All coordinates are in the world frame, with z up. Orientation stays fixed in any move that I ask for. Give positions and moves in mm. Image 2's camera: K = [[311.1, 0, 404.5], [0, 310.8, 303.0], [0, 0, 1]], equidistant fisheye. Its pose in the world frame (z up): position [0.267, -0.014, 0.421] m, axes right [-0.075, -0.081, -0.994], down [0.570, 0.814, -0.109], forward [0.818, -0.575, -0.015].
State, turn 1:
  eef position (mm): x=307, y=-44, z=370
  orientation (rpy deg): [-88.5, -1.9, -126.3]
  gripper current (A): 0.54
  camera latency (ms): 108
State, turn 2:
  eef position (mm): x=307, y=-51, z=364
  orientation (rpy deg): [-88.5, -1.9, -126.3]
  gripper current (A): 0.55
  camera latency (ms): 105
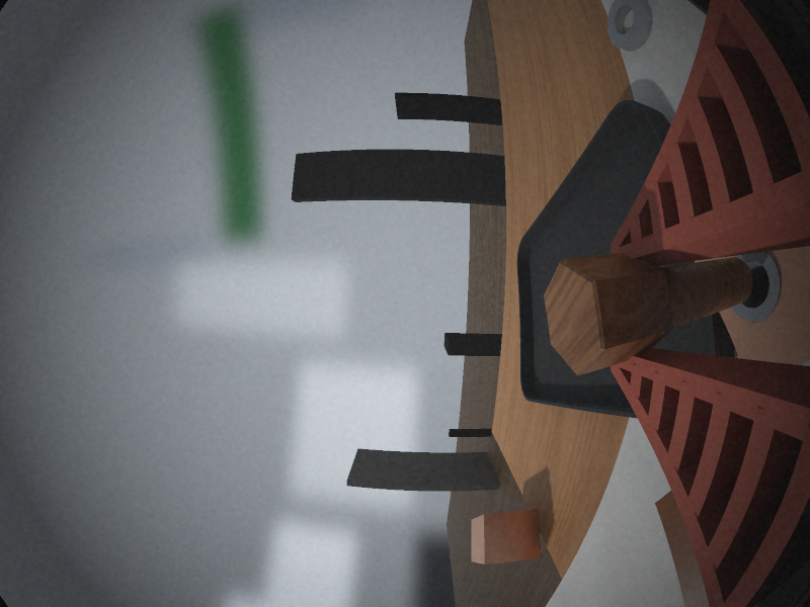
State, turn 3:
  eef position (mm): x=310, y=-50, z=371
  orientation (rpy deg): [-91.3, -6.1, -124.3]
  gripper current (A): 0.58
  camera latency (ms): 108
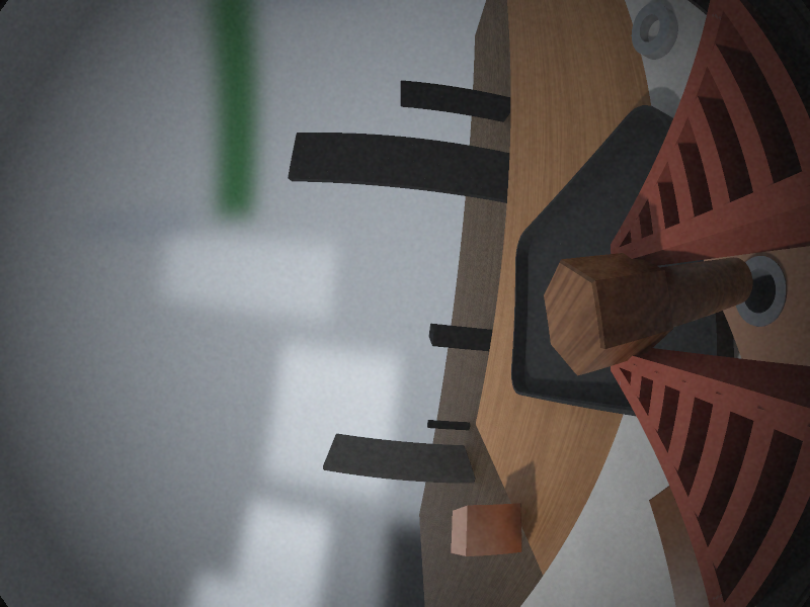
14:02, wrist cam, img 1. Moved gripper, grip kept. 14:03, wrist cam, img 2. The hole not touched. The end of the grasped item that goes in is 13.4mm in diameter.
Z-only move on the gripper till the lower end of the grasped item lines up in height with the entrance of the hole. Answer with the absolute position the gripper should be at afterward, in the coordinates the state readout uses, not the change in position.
x=310, y=-50, z=353
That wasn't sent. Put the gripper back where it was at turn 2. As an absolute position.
x=307, y=-51, z=364
